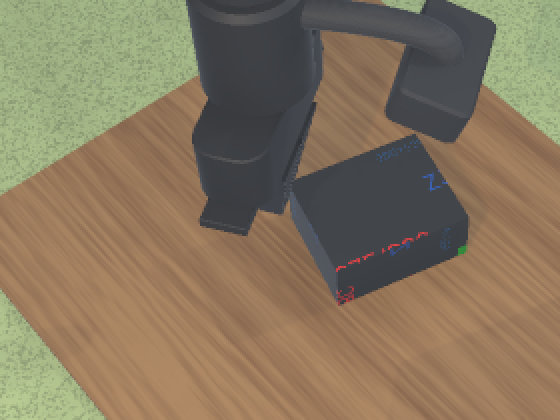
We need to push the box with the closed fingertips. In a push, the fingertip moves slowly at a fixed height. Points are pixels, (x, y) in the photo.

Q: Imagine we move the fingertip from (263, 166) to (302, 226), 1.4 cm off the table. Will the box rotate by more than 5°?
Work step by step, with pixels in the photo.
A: In the photo, it goes mostly down.
The center of mass is at (377, 217).
The push's line passes left of the center of mass.
Pushing down, left of the center of mass, turns it counterclockwise.
Answer: Yes
